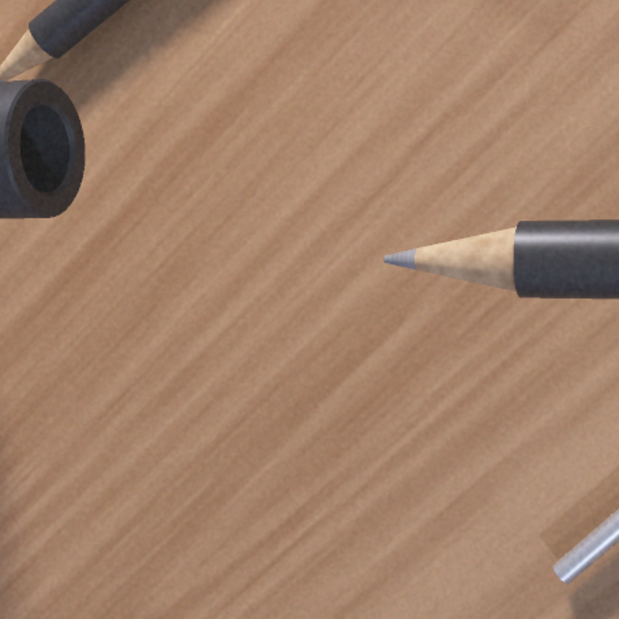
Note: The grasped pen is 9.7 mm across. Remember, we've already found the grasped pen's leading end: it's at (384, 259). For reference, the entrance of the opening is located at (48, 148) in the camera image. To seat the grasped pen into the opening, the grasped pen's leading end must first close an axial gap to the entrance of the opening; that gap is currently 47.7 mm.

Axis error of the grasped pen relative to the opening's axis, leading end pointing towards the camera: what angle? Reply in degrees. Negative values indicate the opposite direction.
0

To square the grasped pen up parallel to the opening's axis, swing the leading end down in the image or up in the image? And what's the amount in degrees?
0°

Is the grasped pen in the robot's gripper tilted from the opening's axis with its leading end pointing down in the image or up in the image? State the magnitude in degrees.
0°

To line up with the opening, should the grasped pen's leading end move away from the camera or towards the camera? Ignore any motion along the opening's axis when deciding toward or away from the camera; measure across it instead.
towards

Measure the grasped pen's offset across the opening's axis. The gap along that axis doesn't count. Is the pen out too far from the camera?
Yes
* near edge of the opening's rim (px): (22, 147)
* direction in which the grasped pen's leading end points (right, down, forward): [-0.92, 0.00, 0.39]
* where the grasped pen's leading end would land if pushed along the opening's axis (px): (76, 259)
